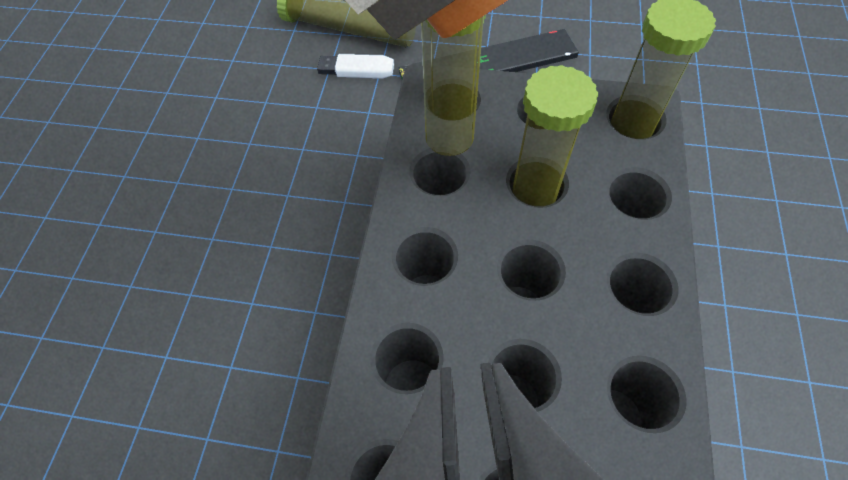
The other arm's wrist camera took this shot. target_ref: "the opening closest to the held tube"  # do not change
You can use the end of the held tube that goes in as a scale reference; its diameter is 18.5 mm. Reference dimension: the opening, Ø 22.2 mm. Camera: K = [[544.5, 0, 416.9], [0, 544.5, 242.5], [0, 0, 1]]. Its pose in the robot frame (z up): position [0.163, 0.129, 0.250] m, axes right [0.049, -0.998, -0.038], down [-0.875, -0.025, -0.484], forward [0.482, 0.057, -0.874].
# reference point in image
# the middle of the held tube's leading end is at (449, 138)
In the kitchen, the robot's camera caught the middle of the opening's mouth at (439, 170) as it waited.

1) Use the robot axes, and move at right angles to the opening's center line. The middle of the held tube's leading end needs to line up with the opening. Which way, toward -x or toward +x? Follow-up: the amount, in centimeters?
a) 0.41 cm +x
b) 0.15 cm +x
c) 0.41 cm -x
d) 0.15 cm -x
d

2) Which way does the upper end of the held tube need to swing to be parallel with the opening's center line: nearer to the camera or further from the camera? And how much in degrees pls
0 degrees

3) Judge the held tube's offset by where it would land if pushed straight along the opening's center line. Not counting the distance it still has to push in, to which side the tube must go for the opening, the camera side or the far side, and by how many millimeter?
To the camera side, 1.5 mm.

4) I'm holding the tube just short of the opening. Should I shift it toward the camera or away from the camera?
I should shift it toward the camera.

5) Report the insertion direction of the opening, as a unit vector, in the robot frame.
[0.00, 0.00, -1.00]

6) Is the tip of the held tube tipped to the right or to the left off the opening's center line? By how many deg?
0 degrees

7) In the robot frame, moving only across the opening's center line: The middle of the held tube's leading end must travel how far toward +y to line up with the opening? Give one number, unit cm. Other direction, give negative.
0.37

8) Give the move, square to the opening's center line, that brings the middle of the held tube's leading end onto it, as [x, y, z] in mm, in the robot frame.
[-1.5, 3.7, 0.0]

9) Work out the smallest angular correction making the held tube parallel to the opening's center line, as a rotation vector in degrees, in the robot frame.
[0, 0, 0]

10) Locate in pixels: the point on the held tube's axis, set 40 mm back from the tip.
(451, 56)

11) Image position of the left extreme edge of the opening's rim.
(413, 170)

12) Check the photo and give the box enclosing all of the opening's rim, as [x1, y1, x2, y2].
[413, 149, 466, 193]

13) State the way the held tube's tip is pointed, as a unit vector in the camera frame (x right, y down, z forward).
[0.04, 0.48, 0.87]

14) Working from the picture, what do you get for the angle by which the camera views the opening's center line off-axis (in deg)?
36 degrees

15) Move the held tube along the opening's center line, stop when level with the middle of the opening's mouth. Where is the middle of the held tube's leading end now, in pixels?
(448, 167)

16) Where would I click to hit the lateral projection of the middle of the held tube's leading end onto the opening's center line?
(439, 141)

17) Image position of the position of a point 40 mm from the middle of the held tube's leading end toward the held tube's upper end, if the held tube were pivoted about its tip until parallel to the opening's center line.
(451, 56)
